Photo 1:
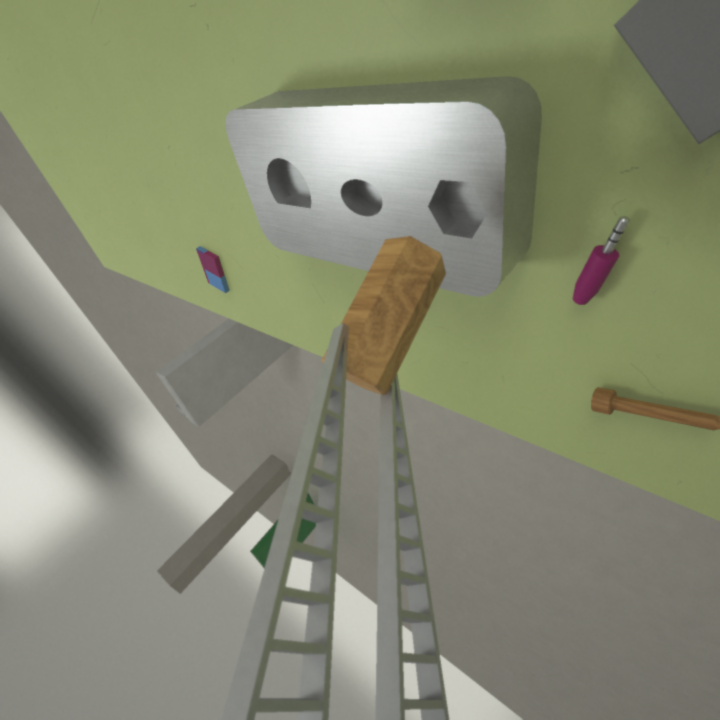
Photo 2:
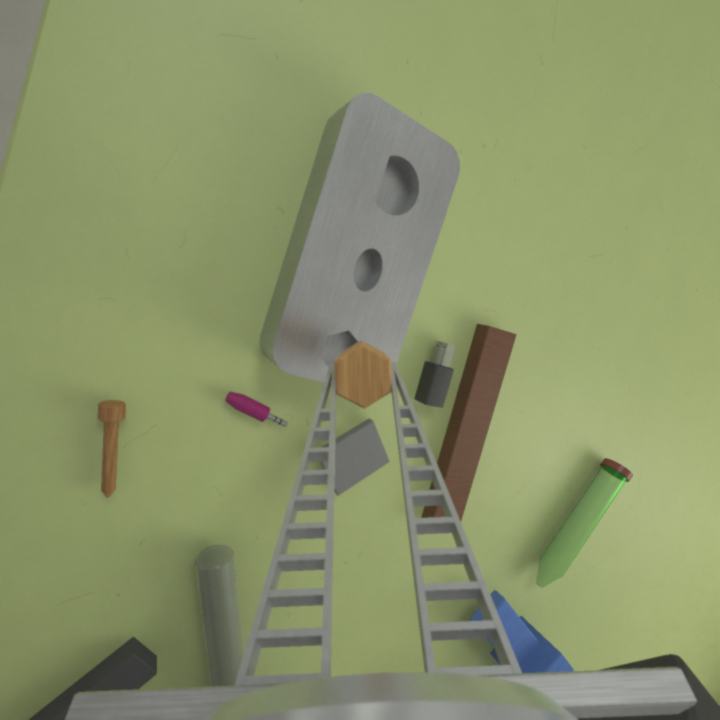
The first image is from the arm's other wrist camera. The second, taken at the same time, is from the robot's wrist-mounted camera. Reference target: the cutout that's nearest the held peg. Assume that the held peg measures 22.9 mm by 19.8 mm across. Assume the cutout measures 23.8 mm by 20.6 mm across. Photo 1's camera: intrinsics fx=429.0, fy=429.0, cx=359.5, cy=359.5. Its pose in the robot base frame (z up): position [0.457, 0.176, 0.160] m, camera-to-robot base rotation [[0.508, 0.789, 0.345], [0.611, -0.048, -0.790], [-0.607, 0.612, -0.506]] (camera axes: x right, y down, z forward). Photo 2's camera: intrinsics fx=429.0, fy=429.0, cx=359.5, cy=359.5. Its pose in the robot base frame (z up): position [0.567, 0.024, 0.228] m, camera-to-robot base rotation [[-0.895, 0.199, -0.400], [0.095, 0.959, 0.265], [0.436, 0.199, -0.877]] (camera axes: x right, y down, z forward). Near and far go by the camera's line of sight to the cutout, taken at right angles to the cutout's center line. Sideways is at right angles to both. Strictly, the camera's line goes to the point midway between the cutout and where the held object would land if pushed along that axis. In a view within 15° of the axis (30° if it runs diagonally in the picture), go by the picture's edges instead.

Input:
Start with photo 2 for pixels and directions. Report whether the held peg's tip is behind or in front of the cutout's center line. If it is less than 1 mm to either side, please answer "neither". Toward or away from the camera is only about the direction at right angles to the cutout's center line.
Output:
In front

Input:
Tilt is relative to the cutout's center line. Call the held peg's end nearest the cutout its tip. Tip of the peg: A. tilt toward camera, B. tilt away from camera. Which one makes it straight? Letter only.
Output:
A

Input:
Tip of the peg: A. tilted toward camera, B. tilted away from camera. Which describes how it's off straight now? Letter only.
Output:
B

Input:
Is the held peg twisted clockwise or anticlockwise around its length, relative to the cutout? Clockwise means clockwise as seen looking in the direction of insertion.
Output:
Anticlockwise

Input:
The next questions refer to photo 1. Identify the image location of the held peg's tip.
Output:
(417, 254)

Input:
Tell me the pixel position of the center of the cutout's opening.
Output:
(456, 209)

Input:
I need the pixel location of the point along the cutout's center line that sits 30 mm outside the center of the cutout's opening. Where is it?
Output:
(410, 250)

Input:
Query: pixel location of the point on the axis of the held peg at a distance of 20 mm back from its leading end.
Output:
(390, 307)

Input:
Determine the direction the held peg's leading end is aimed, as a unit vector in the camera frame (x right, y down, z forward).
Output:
[0.45, -0.88, 0.16]

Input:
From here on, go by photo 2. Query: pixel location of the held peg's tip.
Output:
(361, 365)

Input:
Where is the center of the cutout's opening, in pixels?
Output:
(341, 352)

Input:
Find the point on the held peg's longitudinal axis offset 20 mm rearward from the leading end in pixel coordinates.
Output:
(362, 369)

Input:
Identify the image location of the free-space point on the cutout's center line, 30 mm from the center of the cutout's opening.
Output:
(368, 364)

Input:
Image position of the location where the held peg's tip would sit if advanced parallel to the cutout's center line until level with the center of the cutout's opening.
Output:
(337, 353)

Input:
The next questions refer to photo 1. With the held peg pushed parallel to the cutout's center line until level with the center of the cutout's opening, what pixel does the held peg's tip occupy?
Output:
(459, 216)

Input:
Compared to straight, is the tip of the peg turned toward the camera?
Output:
Yes

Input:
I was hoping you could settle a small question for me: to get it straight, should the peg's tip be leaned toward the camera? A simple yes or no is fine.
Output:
No
